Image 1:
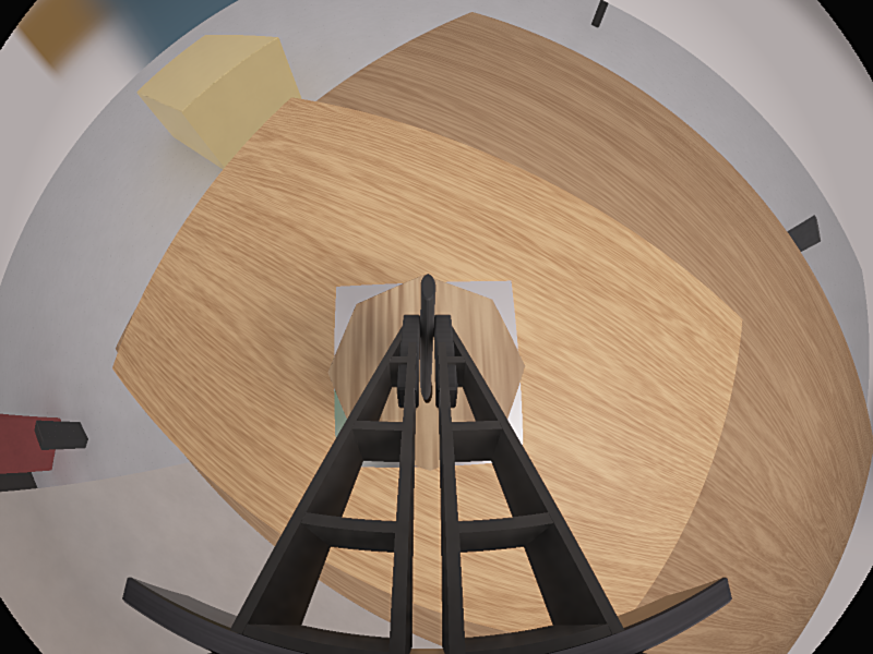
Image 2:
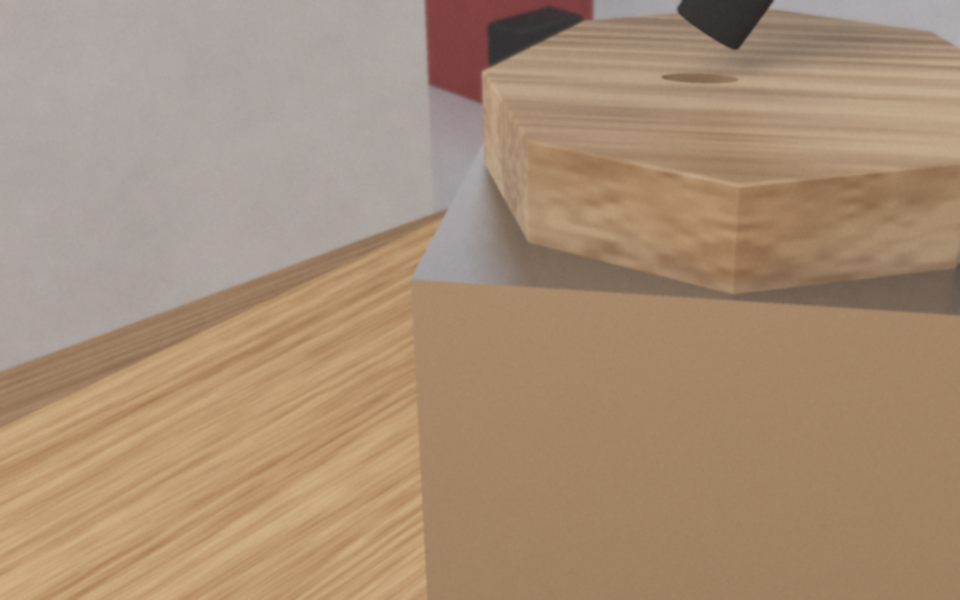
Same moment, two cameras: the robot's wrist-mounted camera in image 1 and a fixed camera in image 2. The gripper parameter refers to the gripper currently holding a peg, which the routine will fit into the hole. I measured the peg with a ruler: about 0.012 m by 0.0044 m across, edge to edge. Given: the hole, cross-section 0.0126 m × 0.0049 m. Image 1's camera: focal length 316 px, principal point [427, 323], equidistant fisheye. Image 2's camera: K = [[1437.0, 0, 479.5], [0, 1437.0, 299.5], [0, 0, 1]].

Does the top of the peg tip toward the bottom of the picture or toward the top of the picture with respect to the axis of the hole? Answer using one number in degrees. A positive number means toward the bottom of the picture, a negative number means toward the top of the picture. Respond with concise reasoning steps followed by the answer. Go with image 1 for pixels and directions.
Lower end at [425, 387]
50 mm back along its center line: [428, 291]
If it were straight, that would be at [424, 383]
The difference has a component of 98.1 px toward the top of the picture
At about 3.71 px/mm, that's 98.1 / 3.71 = 26.4 mm
Its top leans asin(26.4 / 50) = 32° that way, so its lower end points toward the bottom of the picture
Answer: -32

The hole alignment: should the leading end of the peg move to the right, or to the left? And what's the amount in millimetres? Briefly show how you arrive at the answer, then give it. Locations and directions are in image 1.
Lower end at [425, 387], hole at [427, 389]
Gap along the axis ≈ 7.9 mm
Pushed straight in, it lands at [425, 387]
Its miss has a component of 1.2 px to the left
Scale that way ≈ 2.33 px/mm
Offset = 1.2 / 2.33 = 0.5 mm
Answer: right, 0.5 mm

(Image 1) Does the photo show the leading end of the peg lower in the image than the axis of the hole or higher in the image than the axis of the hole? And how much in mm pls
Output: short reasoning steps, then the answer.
Lower end at [425, 387], hole at [427, 389]
Gap along the axis ≈ 7.9 mm
Pushed straight in, it lands at [425, 387]
Its miss has a component of 1.4 px toward the top of the picture
Scale that way ≈ 2.31 px/mm
Offset = 1.4 / 2.31 = 0.6 mm
Answer: higher, 0.6 mm

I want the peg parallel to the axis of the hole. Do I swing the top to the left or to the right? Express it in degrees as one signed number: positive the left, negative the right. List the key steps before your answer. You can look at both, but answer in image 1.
Lower end at [425, 387]
50 mm back along its center line: [428, 291]
If it were straight, that would be at [424, 383]
The difference has a component of 3.1 px to the right
At about 3.78 px/mm, that's 3.1 / 3.78 = 0.8 mm
Its top leans asin(0.8 / 50) = 1° that way, so its lower end points to the left
Answer: 1

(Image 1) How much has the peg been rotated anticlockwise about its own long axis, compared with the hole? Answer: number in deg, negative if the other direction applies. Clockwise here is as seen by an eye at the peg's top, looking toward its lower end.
-2

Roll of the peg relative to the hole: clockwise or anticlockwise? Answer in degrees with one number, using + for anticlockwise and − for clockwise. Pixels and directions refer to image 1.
-2

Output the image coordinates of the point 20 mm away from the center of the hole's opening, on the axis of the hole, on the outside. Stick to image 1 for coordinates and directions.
[427, 388]

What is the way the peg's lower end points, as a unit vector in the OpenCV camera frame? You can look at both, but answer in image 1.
[-0.02, 0.70, 0.71]

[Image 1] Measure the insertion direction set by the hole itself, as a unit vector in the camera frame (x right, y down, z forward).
[0.00, 0.22, 0.98]

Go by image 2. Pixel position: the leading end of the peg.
[706, 30]

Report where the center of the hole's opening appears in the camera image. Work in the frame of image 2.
[699, 78]

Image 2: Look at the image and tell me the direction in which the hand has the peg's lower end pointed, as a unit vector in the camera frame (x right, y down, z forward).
[-0.49, 0.70, 0.51]

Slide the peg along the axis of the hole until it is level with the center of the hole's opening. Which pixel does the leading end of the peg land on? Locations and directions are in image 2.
[704, 77]

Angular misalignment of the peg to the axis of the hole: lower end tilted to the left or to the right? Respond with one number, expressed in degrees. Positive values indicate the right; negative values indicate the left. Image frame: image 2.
-32

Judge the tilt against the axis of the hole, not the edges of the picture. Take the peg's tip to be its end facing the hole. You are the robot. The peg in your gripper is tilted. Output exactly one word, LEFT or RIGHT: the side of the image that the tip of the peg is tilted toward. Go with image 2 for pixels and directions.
LEFT
